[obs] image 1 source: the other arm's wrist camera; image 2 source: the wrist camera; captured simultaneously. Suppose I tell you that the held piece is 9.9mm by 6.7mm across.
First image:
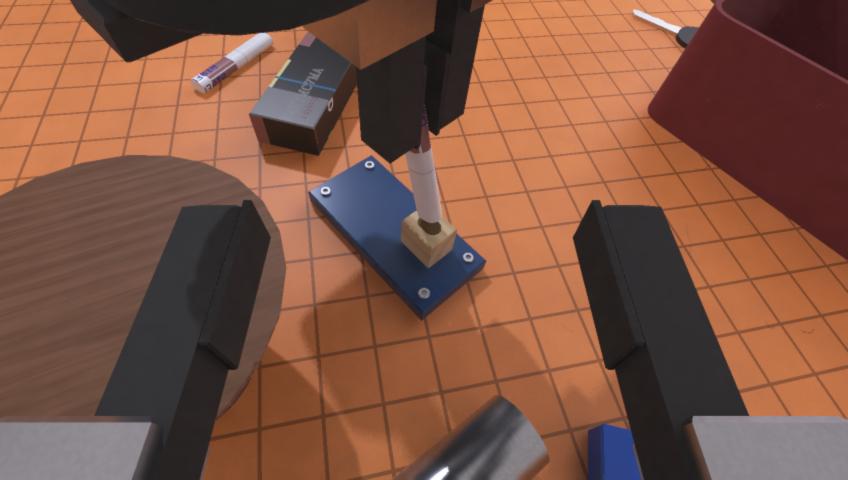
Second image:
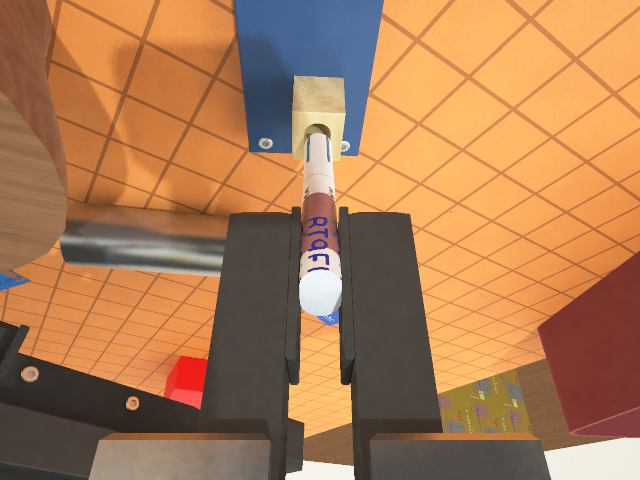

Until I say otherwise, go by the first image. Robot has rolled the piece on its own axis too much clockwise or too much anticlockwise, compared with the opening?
anticlockwise

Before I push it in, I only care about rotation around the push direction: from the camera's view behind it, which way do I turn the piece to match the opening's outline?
Clockwise

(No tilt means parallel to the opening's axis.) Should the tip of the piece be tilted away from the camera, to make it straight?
Yes

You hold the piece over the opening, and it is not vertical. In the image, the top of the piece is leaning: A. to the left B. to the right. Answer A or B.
A

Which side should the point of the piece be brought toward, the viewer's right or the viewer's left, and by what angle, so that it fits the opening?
The viewer's left, 14°
